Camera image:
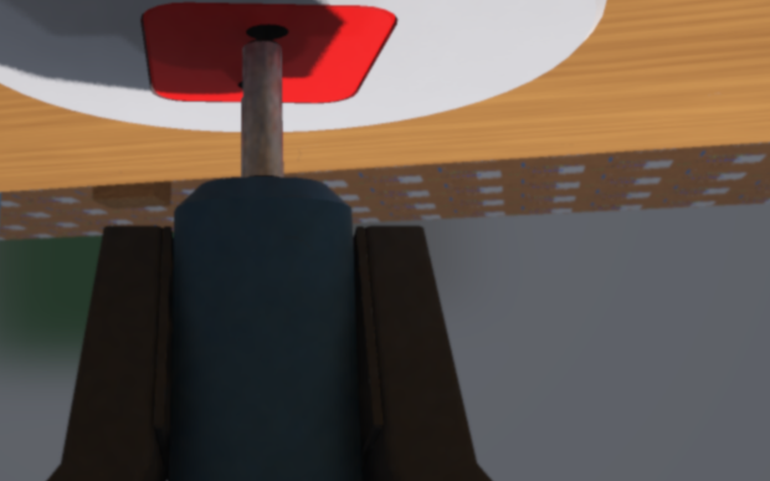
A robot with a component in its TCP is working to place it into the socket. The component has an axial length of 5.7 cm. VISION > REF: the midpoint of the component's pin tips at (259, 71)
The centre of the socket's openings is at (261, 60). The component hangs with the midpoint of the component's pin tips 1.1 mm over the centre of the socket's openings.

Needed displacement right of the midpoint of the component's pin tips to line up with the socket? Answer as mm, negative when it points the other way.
0.2
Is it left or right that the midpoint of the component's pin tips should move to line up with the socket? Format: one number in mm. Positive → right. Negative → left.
0.2
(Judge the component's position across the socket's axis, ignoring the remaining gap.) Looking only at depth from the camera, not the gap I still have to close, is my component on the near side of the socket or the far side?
It's on the far side.
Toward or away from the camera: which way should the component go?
Toward the camera
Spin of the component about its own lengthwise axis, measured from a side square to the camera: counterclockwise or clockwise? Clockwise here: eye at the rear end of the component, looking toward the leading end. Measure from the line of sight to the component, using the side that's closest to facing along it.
clockwise
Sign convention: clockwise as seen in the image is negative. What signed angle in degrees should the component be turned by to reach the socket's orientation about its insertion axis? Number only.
-2
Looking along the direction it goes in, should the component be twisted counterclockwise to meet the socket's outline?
No.
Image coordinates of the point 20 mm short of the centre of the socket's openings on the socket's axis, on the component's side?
(262, 223)
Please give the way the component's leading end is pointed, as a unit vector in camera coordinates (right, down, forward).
[0.00, -0.96, 0.28]
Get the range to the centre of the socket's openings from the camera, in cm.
11.1 cm
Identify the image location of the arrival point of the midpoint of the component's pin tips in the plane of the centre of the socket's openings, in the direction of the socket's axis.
(259, 63)
